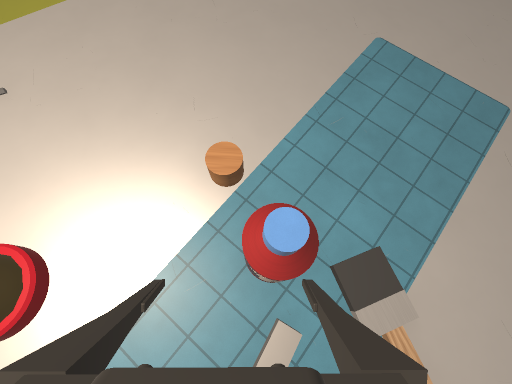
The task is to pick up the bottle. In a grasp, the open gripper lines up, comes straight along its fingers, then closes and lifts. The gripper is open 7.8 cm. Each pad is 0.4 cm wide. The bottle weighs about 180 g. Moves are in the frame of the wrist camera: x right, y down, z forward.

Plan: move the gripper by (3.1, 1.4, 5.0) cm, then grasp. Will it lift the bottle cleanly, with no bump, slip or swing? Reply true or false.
false
